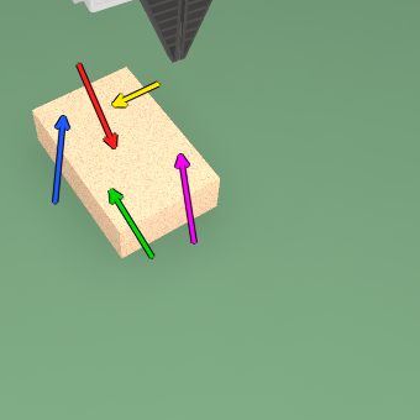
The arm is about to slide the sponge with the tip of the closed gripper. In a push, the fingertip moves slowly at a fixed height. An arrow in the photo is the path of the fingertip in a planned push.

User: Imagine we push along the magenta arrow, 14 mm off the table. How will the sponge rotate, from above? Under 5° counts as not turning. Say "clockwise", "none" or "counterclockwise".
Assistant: counterclockwise
